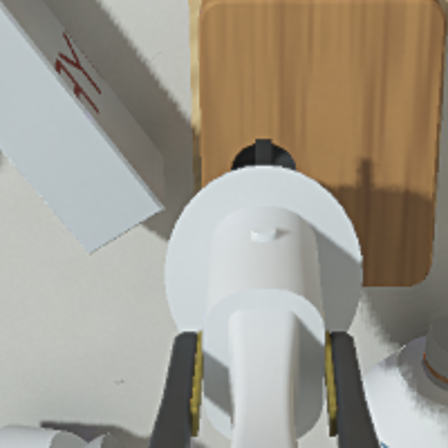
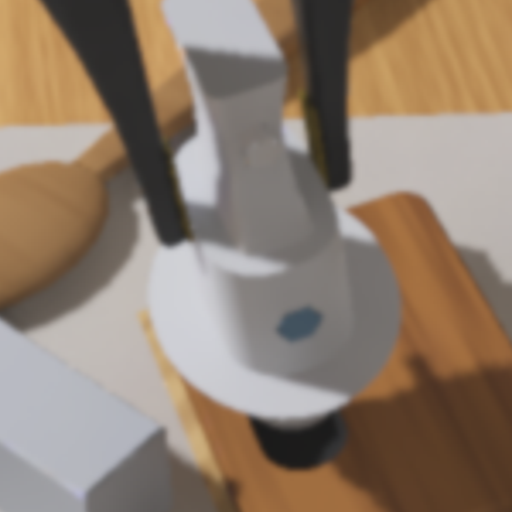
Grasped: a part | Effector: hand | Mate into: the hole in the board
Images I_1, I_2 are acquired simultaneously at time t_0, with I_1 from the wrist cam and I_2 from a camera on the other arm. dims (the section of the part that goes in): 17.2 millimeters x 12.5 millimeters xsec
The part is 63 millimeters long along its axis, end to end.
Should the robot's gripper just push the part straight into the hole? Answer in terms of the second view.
Yes. It's lined up and straight, so push it straight in.
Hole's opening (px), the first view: (263, 182)
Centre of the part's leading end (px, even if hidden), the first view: (263, 211)
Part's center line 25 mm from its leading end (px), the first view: (263, 307)
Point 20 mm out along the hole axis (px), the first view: (263, 248)
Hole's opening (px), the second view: (297, 423)
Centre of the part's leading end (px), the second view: (289, 383)
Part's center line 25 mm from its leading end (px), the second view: (266, 261)
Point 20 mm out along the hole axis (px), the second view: (279, 332)
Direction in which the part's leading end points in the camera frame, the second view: [0.17, 0.66, 0.73]
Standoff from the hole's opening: 9 mm
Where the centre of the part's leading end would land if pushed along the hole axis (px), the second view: (297, 424)
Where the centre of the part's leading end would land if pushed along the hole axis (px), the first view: (263, 182)
